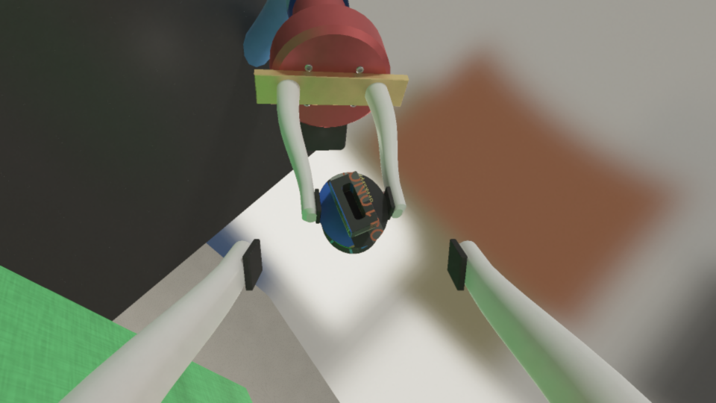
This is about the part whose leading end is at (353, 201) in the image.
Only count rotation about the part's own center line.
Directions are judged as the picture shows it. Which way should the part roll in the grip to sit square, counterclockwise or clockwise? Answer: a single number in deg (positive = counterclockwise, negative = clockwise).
-18
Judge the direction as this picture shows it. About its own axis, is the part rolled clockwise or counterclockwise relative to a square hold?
counterclockwise
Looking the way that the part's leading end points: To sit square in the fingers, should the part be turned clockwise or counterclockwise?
counterclockwise
